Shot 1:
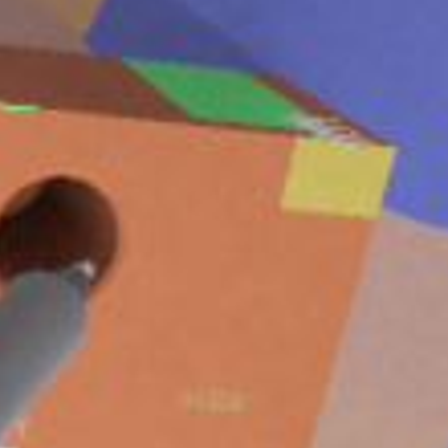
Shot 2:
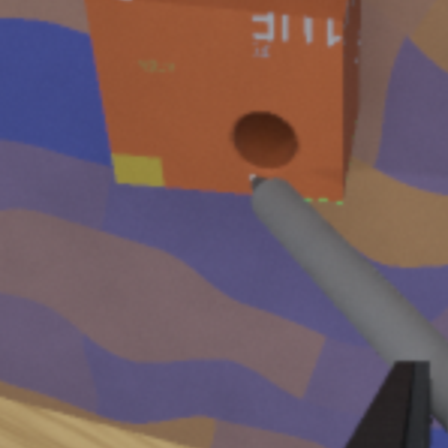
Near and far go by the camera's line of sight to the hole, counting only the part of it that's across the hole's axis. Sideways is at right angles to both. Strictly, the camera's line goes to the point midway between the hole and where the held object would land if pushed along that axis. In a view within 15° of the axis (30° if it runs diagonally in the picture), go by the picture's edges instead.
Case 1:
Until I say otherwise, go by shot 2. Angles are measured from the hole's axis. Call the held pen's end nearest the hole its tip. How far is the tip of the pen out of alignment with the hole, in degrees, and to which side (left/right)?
23 degrees, left
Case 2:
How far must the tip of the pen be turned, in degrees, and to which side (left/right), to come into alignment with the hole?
23 degrees, right
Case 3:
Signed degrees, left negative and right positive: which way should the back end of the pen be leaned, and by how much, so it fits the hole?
-23°
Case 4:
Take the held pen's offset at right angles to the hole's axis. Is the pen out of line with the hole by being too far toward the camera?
No
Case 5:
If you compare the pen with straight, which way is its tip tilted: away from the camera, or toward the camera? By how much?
Away from the camera, 20 degrees
